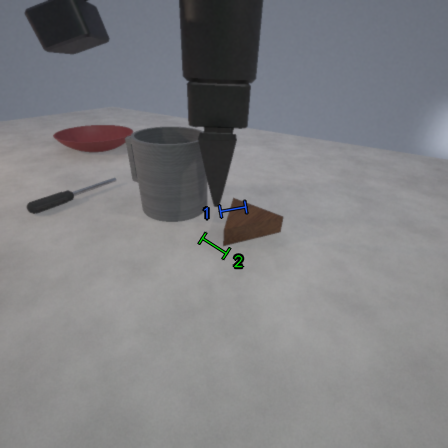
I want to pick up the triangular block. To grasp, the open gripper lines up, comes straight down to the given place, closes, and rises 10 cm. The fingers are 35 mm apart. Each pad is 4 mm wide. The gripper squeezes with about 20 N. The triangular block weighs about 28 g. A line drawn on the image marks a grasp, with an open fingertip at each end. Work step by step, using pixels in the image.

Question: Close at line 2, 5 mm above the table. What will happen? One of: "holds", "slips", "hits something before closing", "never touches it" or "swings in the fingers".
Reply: Open fingertips: [202, 238] and [226, 253]
Way in: clear.
Between the pads: nothing. They close 8 mm to the side of it.
Answer: never touches it
